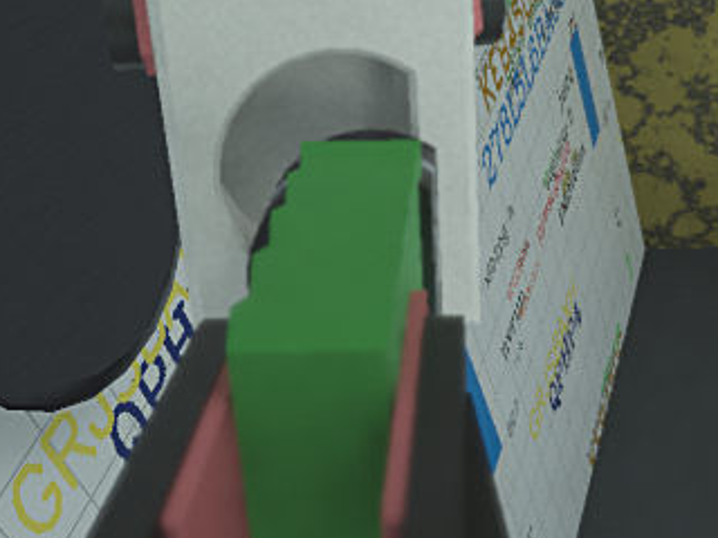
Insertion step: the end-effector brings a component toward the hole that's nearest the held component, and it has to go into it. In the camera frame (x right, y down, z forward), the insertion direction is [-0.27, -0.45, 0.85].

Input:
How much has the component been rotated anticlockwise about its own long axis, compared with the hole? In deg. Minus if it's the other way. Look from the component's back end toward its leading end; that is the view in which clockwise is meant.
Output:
0
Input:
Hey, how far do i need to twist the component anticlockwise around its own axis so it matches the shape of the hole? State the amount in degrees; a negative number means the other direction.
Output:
0
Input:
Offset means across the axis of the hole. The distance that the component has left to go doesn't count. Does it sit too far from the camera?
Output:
Yes.
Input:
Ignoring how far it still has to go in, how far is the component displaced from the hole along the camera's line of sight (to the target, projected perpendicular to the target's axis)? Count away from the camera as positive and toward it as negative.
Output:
+6.5 mm
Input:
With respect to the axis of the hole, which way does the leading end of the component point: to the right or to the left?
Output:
right
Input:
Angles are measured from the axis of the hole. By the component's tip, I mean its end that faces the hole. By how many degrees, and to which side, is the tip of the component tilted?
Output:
13° to the right
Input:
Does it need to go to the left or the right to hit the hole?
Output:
left
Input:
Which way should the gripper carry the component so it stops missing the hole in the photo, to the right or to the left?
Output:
It should carry it to the left.
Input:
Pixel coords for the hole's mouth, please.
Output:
(342, 175)
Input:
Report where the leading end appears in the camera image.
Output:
(378, 231)
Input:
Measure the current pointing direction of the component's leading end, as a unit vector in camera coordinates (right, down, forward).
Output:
[-0.03, -0.47, 0.88]
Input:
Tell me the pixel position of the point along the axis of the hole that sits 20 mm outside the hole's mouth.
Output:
(372, 240)
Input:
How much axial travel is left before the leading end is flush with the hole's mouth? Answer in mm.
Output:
3.0 mm
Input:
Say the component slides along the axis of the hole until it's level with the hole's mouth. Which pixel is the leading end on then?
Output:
(373, 221)
